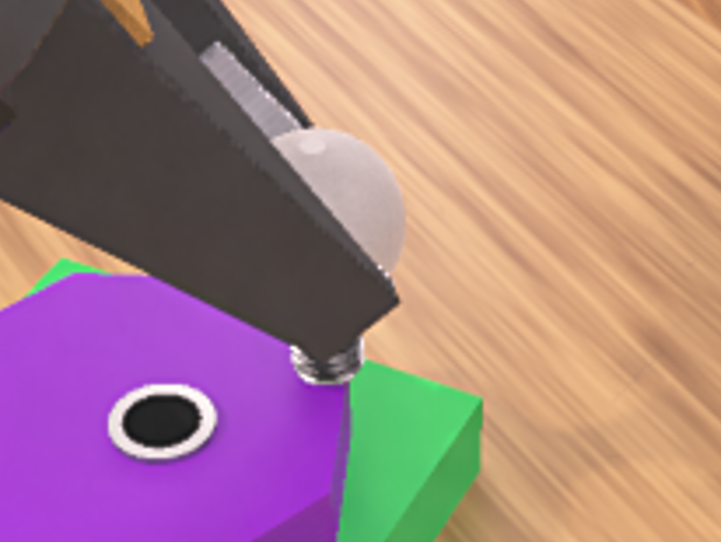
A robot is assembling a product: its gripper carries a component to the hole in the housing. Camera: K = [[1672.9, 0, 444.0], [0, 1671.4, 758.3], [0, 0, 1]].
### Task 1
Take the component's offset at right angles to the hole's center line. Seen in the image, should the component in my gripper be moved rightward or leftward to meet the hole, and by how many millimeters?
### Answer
Leftward, 27.9 mm
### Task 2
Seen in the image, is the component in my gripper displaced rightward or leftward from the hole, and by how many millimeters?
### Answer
Rightward, 27.9 mm
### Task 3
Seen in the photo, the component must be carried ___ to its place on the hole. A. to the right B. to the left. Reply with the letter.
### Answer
B
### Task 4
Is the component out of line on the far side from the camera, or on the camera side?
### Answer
On the far side from the camera, 8.9 mm.
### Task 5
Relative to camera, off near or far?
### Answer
Far
